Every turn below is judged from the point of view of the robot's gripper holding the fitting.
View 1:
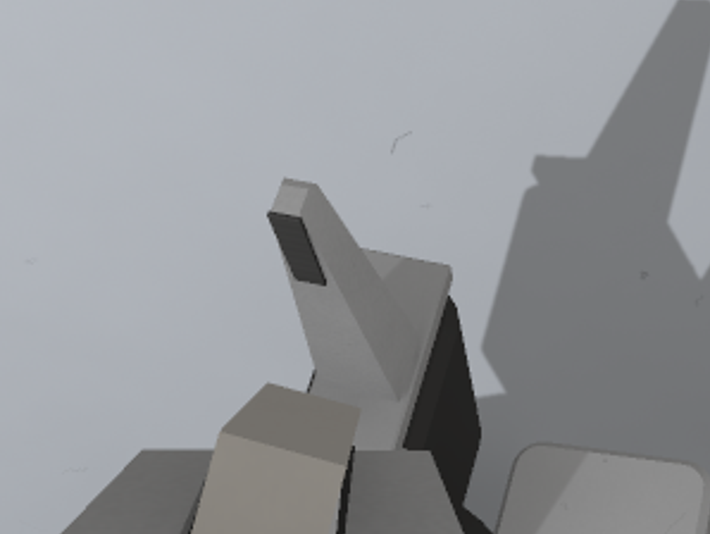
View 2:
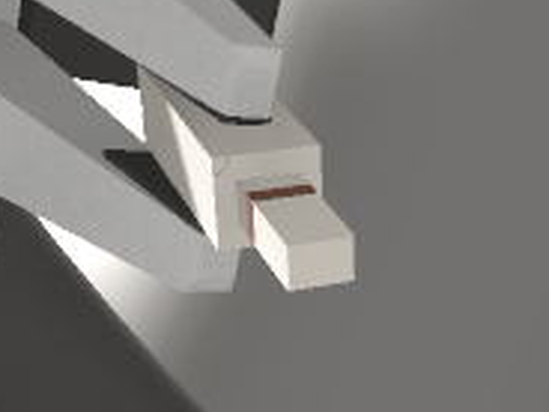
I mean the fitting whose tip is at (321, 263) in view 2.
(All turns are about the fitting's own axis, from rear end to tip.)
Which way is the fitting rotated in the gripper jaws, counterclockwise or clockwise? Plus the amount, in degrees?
15.3° clockwise
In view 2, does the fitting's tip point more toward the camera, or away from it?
toward
